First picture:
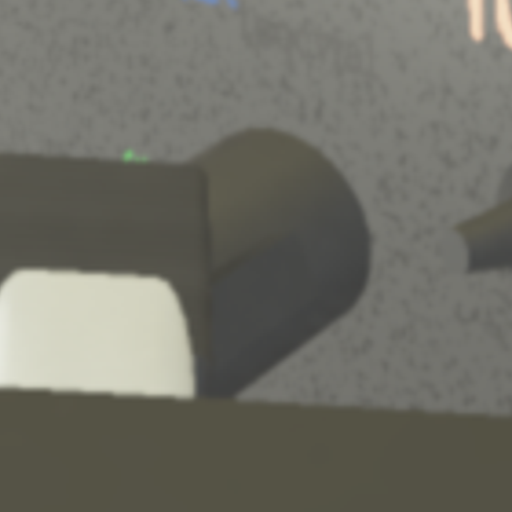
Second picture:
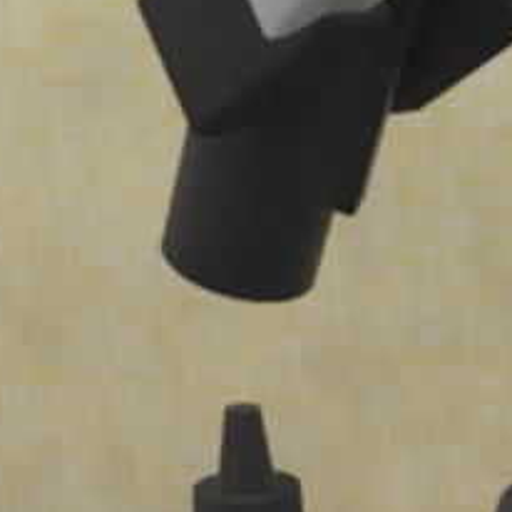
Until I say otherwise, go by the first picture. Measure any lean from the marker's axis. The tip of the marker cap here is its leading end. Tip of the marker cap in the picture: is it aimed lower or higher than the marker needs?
higher
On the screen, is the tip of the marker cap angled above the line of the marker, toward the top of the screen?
Yes
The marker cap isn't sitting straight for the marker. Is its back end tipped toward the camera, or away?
Toward
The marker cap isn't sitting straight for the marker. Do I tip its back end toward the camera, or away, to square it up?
Away
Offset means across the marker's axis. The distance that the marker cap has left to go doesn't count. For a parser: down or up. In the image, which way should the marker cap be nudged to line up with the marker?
down
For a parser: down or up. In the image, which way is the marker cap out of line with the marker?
up
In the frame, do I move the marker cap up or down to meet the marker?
down
